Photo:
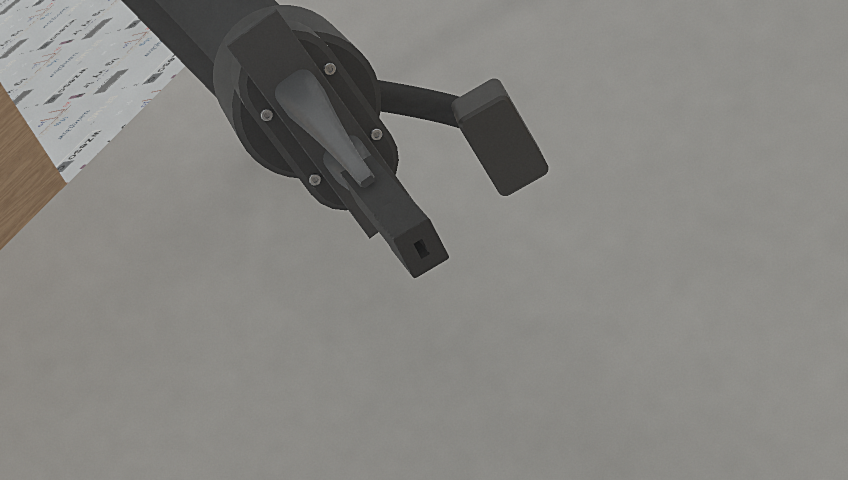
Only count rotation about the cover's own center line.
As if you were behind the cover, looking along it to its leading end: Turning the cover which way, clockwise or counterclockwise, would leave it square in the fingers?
Clockwise
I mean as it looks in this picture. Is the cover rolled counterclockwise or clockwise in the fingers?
Clockwise
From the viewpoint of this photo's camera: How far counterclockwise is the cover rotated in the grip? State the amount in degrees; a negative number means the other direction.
-7
